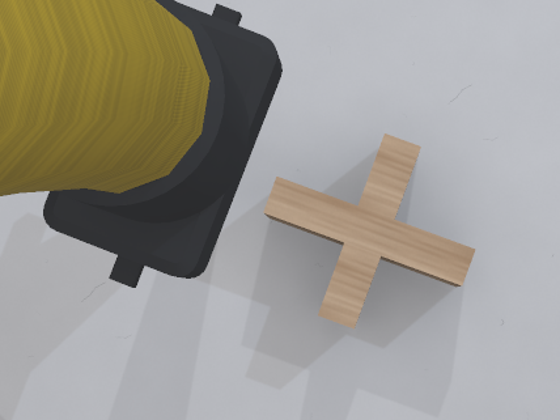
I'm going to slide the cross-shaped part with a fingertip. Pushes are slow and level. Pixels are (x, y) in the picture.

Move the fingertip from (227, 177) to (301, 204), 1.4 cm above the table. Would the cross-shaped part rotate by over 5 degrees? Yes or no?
No
